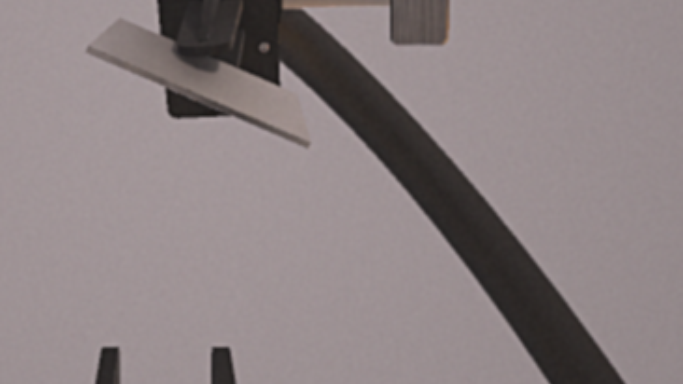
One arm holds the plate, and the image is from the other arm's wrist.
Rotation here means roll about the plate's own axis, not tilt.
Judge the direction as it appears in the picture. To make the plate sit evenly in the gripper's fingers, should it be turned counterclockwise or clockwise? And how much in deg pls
27.7° counterclockwise
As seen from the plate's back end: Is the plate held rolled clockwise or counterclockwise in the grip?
counterclockwise
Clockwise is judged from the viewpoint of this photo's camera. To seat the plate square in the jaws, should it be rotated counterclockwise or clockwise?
counterclockwise
